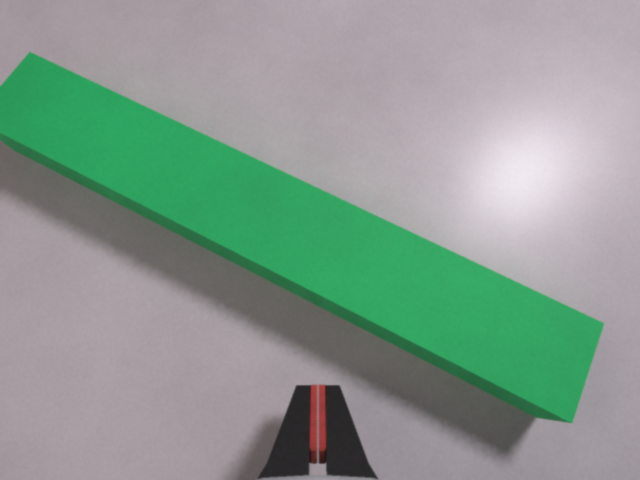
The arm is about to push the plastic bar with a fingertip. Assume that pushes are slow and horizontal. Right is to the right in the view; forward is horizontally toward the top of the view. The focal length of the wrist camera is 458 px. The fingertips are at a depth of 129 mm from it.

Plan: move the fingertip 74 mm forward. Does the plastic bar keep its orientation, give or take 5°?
No.

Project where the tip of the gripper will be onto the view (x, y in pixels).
[319, 155]
